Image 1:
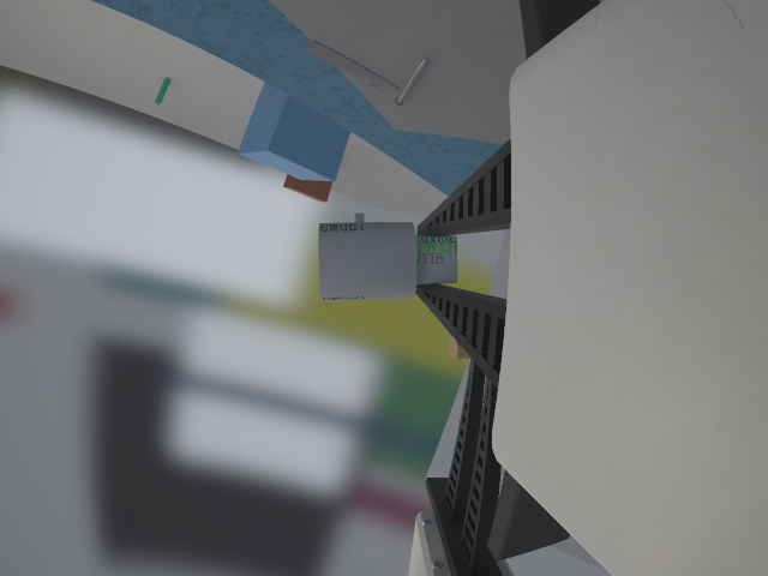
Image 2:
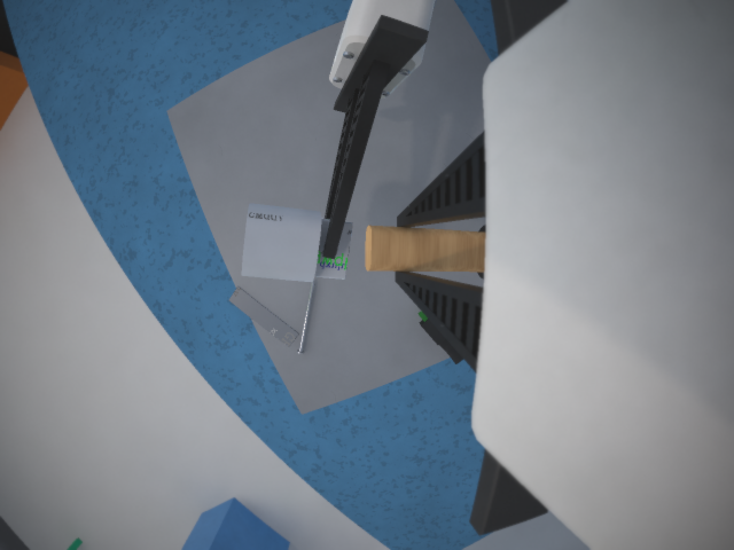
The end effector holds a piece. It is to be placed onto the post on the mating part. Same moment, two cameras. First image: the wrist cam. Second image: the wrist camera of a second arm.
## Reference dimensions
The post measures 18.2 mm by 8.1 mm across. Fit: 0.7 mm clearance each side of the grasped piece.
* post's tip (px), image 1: x=452, y=346
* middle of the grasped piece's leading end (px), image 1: x=446, y=259
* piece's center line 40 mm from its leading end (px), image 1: x=343, y=261
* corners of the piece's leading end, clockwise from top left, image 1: x=437, y=238, x=457, y=235, x=457, y=283, x=438, y=278
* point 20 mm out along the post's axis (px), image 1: x=401, y=349
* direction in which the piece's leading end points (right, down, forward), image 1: [0.99, -0.03, 0.10]
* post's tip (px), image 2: x=368, y=248
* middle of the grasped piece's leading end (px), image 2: x=345, y=249
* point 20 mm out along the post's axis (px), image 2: x=318, y=246
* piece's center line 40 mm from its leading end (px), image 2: x=263, y=240
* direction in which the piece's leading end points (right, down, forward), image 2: [0.95, 0.09, 0.28]
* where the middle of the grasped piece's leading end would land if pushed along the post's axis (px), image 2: x=347, y=249
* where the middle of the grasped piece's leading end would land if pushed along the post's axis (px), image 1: x=450, y=259
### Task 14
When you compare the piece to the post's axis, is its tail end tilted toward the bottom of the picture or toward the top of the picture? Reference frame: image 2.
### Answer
up
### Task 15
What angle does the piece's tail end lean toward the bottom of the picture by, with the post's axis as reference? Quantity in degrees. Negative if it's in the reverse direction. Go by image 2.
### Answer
-5
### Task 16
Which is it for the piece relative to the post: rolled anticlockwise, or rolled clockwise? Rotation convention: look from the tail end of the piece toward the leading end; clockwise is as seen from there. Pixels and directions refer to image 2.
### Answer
clockwise
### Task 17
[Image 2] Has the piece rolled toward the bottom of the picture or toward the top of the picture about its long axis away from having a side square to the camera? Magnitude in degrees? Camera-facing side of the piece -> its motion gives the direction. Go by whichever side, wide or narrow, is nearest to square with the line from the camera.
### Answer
down, 5°
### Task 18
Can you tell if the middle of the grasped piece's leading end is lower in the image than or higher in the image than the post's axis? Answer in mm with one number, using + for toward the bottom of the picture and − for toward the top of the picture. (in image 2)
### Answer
0.8
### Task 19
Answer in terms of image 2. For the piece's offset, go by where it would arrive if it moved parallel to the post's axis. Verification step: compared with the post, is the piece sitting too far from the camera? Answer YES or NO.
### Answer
YES
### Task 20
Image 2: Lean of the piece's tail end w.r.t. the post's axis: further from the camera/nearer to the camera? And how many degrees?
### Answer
0°
